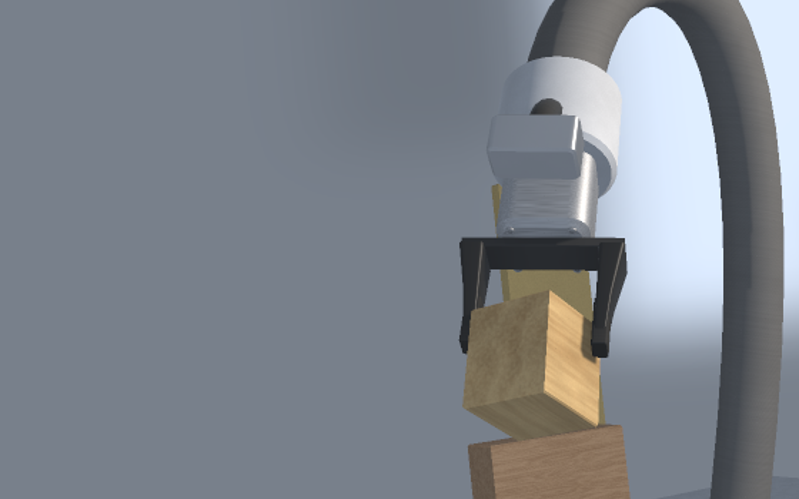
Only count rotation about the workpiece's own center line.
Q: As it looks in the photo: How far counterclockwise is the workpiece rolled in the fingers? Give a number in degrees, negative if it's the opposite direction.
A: 27

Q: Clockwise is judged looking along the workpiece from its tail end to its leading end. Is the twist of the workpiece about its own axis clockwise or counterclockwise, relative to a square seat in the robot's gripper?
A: clockwise

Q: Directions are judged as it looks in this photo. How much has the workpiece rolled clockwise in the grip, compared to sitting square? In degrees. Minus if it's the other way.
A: -27

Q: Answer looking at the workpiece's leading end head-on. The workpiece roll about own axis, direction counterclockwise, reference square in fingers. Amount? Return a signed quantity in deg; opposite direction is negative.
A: 27
